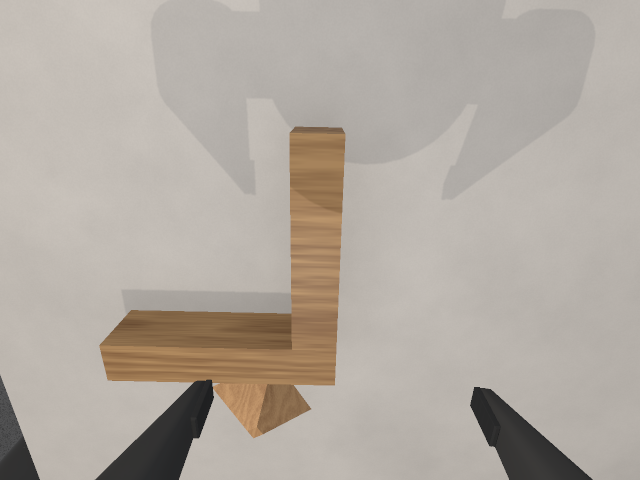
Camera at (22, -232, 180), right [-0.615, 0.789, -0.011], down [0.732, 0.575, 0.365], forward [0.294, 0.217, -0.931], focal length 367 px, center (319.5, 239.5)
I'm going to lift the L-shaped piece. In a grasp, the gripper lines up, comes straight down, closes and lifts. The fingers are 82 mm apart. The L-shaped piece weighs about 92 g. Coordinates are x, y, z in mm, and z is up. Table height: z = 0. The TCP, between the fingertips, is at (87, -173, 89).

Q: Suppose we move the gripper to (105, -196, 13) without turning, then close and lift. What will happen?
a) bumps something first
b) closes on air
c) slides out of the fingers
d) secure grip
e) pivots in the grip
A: d

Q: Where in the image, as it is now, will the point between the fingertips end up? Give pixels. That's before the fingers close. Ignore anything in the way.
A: (278, 279)

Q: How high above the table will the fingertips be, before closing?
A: 13 mm

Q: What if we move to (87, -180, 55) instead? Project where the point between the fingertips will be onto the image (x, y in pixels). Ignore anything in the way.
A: (325, 319)

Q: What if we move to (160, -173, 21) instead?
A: (252, 379)

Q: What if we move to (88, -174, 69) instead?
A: (336, 351)

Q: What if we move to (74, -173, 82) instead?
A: (368, 352)
